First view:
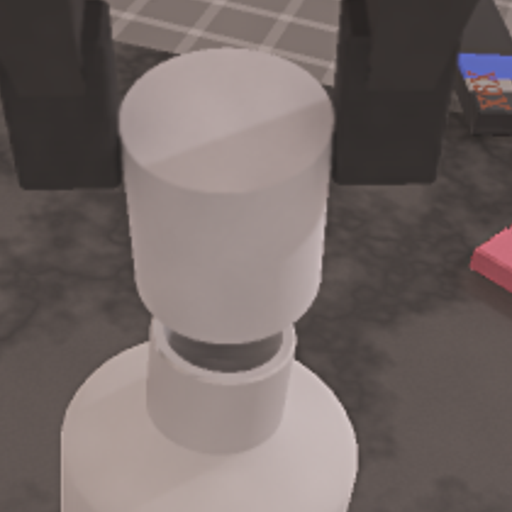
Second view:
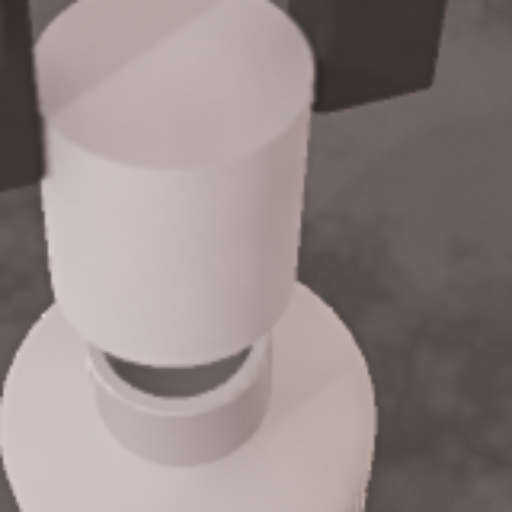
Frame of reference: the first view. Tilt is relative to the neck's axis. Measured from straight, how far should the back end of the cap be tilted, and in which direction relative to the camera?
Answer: 10°, away from the camera
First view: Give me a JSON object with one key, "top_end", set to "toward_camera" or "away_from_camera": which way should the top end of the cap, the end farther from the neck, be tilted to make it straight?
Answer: {"top_end": "away_from_camera"}
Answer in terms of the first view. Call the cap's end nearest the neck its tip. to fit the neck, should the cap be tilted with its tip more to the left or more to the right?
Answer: left
